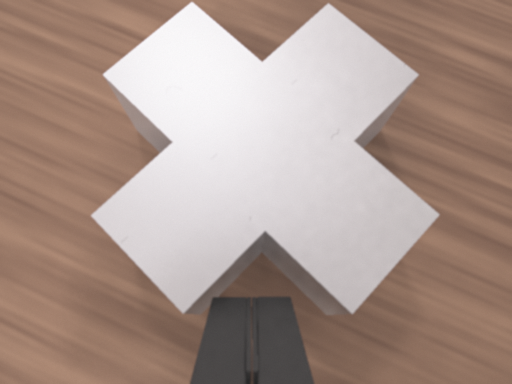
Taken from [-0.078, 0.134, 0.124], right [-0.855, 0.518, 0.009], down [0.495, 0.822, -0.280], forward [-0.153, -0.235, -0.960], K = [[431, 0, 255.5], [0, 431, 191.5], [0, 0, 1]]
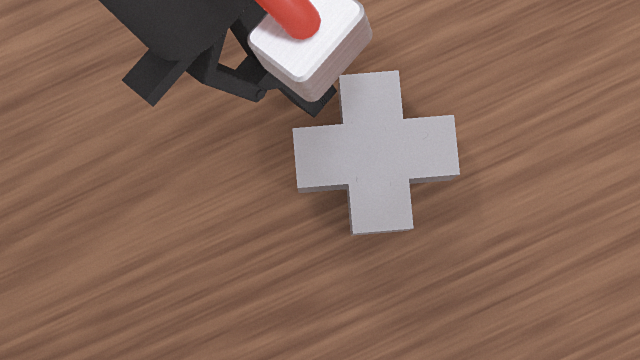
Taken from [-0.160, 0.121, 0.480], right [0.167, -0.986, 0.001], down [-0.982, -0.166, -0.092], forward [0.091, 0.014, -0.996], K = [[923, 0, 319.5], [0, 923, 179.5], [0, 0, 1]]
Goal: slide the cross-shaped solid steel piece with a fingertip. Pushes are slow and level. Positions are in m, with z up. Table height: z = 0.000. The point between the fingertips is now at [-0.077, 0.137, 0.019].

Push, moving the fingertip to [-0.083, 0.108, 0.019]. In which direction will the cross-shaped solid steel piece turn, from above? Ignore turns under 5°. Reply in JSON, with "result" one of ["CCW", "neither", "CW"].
{"result": "CW"}
